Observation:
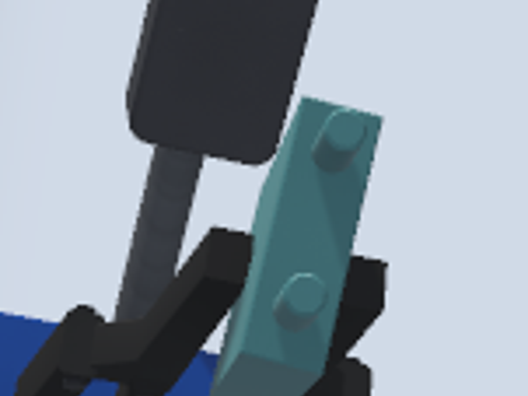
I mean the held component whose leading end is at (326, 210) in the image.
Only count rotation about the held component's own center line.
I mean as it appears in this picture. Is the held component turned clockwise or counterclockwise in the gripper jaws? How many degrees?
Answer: 5° clockwise
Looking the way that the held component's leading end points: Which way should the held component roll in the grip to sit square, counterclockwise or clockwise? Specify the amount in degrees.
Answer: 5° clockwise
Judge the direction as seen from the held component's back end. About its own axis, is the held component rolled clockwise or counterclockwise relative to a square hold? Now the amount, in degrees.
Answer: 5° counterclockwise
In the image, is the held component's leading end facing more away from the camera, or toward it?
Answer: toward
